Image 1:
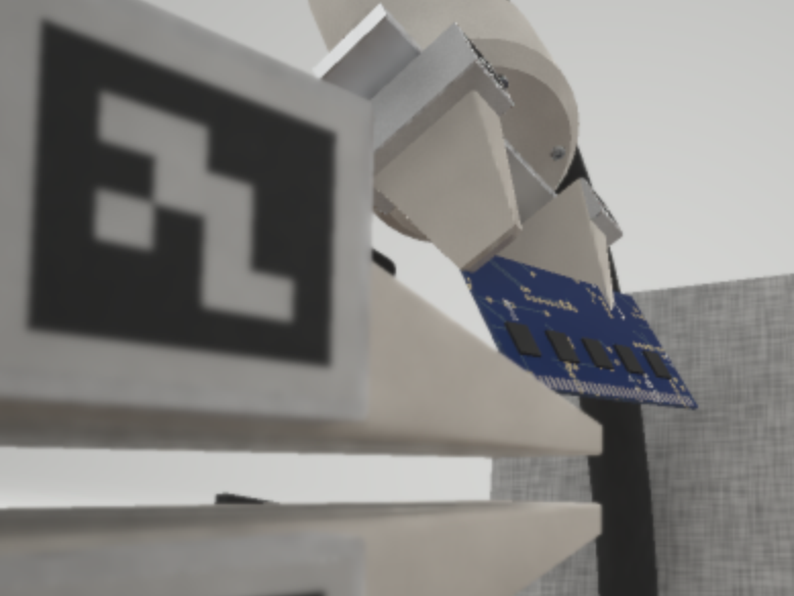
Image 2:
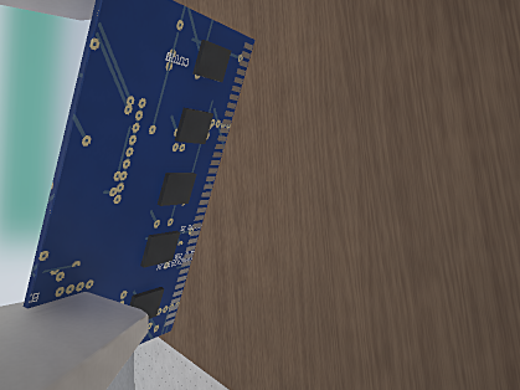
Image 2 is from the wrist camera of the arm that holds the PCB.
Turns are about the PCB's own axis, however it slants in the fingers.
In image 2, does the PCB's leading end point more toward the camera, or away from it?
away
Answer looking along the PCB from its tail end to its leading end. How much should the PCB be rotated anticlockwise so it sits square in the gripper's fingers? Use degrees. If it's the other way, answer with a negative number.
17.8
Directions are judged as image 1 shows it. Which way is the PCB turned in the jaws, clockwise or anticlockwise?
anticlockwise
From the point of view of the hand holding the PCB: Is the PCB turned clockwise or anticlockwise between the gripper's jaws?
clockwise
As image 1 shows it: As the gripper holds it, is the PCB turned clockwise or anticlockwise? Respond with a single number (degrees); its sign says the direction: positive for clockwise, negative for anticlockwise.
-17.8
